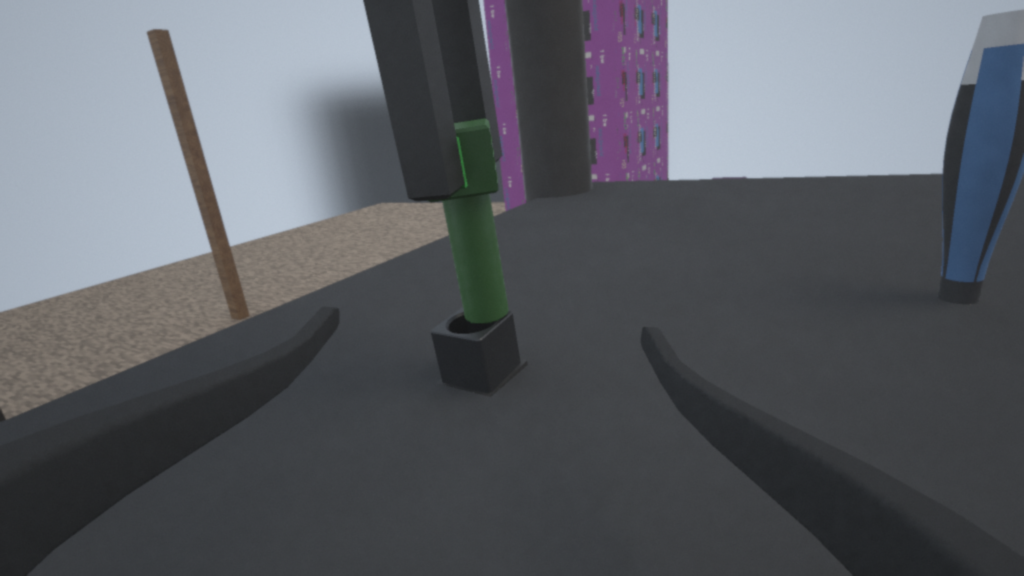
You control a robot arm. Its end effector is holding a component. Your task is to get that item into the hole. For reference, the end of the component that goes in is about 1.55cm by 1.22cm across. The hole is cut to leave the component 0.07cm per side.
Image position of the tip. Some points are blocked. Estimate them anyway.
[487, 314]

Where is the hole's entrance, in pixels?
[471, 321]

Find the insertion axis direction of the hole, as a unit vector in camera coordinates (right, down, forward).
[0.15, 0.91, 0.39]

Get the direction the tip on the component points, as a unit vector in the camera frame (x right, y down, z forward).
[0.14, 0.91, 0.39]

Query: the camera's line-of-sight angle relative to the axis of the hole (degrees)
64.4°

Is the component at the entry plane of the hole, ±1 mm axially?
yes

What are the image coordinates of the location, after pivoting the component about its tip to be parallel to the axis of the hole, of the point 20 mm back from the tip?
[477, 261]

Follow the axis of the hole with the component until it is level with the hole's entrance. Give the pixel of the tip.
[487, 315]

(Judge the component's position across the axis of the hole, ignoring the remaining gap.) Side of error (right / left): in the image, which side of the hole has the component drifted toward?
Right

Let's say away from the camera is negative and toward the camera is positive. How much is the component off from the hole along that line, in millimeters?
-2.3 mm

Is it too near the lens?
No

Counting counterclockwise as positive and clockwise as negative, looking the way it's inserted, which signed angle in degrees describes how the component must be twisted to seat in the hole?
-34.2°

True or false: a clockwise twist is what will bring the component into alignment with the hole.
True

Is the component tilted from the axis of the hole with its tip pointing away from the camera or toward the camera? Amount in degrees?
away, 0.1°
